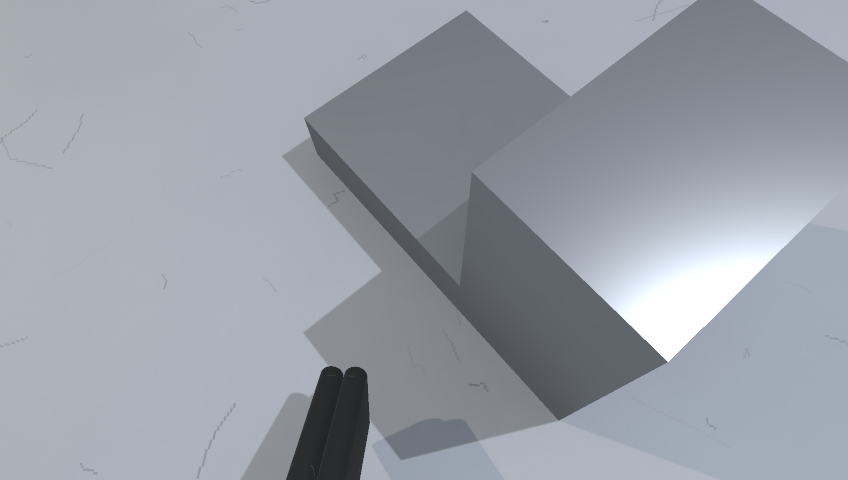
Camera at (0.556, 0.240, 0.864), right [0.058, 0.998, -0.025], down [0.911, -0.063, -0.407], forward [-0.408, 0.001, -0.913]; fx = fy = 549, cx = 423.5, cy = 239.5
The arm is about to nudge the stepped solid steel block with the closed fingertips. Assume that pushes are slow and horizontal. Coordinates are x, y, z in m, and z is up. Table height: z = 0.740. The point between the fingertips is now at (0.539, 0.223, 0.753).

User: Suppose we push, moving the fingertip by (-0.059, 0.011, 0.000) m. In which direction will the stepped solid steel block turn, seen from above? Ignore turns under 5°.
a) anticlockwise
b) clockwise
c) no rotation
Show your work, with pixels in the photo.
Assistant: The push goes from (346, 398) to (389, 142).
In the photo, it goes mostly up.
The center of mass is at (565, 203). Projected to the push's height, it's at (555, 226).
The push's line passes left of the center of mass.
Pushing up, left of the center of mass, turns it clockwise.
Answer: b
